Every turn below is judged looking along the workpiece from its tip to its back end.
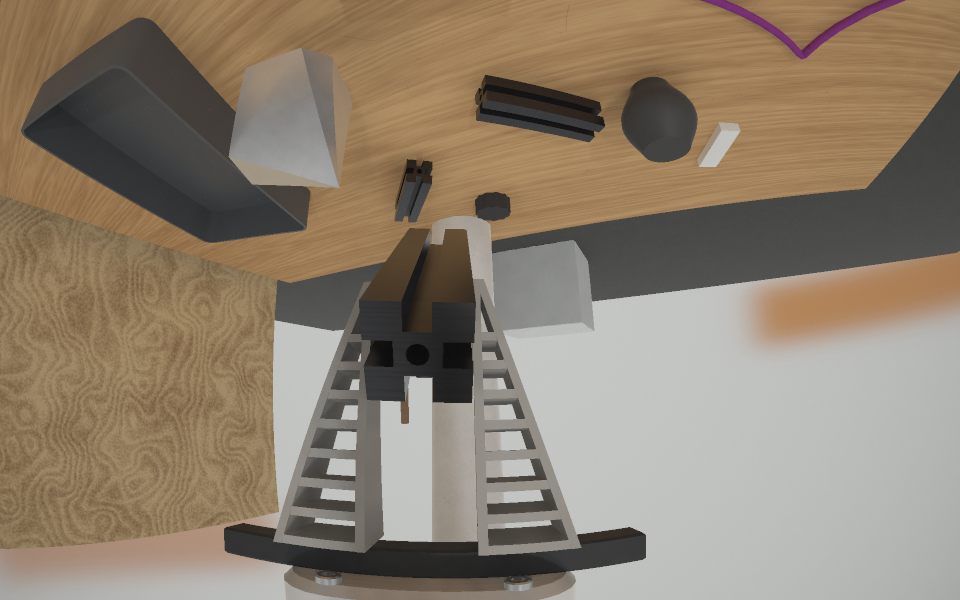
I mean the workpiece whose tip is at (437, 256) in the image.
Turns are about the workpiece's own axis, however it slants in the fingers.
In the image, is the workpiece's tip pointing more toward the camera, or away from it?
Away

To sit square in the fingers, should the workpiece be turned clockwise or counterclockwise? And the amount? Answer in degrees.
3° clockwise

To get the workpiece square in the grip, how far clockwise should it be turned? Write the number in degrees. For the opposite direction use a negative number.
3
